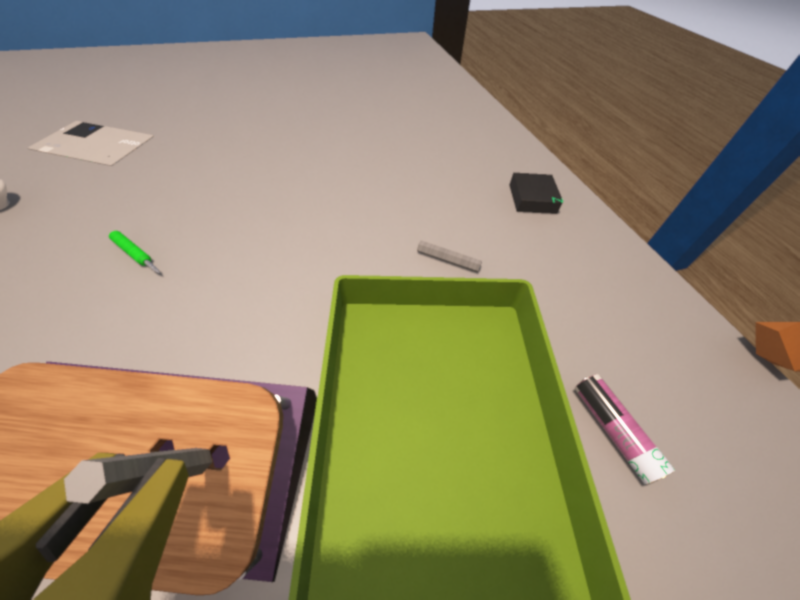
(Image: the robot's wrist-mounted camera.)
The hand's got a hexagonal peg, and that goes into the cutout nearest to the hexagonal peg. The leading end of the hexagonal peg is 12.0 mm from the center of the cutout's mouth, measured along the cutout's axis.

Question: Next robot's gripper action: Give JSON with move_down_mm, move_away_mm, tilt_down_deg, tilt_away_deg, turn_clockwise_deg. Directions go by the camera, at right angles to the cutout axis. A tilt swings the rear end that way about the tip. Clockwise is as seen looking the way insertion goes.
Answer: {"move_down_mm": 0.0, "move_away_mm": 0.0, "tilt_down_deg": 0, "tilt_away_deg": 0, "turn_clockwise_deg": 0}
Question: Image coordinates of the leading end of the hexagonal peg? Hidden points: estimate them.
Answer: (199, 460)
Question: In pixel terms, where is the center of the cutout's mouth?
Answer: (216, 457)
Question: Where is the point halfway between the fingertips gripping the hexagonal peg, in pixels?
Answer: (145, 462)
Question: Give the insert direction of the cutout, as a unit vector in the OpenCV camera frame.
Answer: [-0.01, 0.34, 0.94]
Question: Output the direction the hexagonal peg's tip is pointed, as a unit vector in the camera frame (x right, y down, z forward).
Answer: [-0.01, 0.34, 0.94]
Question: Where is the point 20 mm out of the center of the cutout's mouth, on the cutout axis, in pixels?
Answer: (185, 463)
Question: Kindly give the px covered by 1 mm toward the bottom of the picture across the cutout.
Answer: 3.0
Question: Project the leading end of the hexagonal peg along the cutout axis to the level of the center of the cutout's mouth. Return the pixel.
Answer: (216, 457)
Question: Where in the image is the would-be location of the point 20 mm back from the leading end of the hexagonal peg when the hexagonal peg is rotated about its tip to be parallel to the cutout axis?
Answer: (160, 467)
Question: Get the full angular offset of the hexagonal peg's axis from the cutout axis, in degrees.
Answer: 0.1
